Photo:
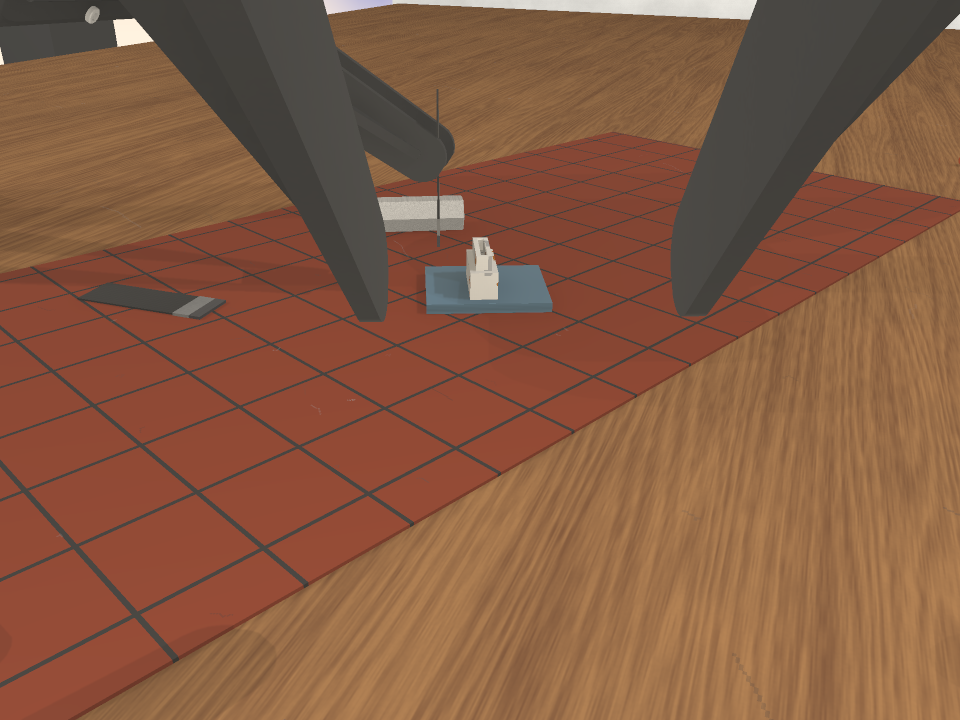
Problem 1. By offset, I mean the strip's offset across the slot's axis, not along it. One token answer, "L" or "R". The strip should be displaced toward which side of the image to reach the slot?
R
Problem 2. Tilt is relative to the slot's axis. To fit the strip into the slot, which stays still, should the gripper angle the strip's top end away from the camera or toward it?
Angle the top end 8 degrees away from the camera.
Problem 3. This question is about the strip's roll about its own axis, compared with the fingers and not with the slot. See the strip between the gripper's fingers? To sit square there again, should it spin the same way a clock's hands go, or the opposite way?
It should spin the same way as a clock's hands, by 8°.
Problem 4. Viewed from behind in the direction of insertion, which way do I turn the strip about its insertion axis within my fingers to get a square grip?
Clockwise
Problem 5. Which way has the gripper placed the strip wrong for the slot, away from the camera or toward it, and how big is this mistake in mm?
Away from the camera, 4.9 mm.
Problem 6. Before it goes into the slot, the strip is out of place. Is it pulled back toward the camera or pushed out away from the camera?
Pushed out
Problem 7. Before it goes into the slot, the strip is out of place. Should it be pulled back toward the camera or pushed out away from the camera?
Pulled back
